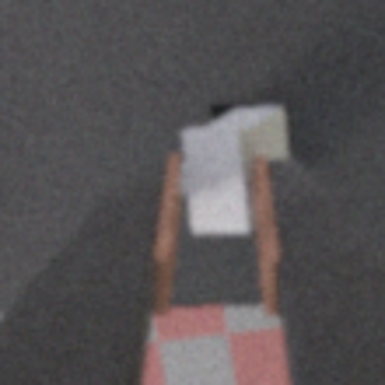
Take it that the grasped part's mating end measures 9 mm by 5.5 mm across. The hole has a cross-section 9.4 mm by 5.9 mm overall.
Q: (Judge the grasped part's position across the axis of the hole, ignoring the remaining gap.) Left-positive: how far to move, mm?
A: 3.2 mm

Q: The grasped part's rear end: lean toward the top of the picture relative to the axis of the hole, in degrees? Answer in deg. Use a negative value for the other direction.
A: 0

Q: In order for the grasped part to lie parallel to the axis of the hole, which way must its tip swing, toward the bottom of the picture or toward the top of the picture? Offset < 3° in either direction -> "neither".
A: neither

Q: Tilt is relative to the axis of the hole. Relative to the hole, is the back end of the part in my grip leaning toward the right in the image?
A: No

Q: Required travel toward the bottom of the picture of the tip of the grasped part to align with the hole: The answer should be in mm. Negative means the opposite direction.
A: 0.3

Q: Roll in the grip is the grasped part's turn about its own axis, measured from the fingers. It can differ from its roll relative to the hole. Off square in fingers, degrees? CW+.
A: -6°
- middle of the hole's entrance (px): (238, 143)
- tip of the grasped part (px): (264, 145)
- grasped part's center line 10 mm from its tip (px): (239, 164)
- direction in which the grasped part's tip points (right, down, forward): [0.31, -0.08, 0.95]
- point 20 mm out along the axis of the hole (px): (219, 184)

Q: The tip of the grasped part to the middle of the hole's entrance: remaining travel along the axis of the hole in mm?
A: Unclear when looking along the axis: probably 0 to 8 mm. A side view would settle it.
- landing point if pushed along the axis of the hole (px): (266, 141)
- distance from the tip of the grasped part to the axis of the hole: 3.2 mm
